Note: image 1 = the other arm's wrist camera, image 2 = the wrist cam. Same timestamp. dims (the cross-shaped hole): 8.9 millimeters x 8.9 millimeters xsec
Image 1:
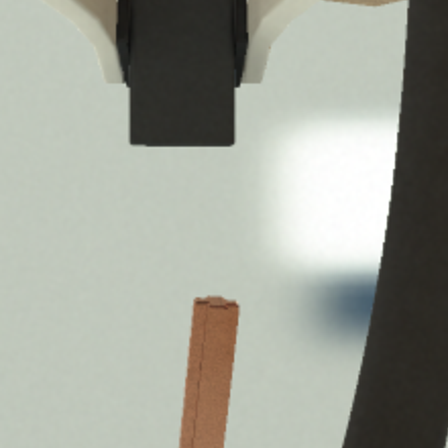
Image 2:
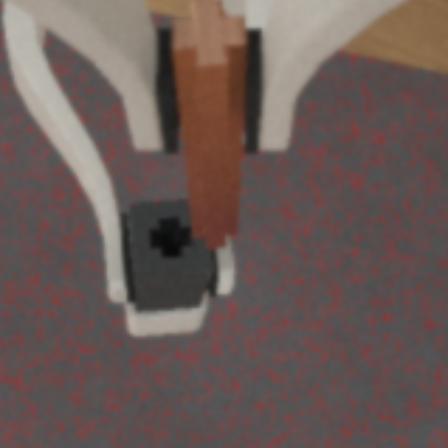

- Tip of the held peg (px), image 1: [216, 300]
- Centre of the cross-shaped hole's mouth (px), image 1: [182, 145]
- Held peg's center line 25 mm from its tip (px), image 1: [203, 424]
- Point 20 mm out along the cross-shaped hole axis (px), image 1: [182, 261]
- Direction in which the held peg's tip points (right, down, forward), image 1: [0.09, -0.99, 0.08]
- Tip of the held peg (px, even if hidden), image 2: [214, 227]
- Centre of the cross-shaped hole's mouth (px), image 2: [171, 236]
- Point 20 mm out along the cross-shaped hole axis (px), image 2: [175, 208]
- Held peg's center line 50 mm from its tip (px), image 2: [211, 124]
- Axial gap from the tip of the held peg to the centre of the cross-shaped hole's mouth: 28.7 mm
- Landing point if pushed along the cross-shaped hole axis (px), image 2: [203, 266]
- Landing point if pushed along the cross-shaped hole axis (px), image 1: [216, 145]

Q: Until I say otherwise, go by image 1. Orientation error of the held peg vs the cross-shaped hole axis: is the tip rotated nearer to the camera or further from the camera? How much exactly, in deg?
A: Further, 0.1°

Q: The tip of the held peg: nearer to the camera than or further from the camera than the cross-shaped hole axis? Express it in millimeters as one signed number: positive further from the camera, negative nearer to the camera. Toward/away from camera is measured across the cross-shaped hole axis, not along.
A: 7.3

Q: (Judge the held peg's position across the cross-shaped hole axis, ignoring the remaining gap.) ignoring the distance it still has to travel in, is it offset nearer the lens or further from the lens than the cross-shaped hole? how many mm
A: further from the lens, 7.3 mm

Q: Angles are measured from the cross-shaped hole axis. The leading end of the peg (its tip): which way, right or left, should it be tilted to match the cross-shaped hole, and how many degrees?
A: Left, 5.4°

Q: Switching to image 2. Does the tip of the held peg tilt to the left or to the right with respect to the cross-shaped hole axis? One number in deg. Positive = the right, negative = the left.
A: 5.2

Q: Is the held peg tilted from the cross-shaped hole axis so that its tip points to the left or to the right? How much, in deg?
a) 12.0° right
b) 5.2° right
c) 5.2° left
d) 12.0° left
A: b

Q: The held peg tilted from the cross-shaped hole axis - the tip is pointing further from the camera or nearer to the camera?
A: Further

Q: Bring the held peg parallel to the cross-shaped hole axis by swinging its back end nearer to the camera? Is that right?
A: No

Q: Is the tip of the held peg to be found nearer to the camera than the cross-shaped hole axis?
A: Yes

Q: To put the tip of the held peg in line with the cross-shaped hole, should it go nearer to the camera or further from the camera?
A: Further
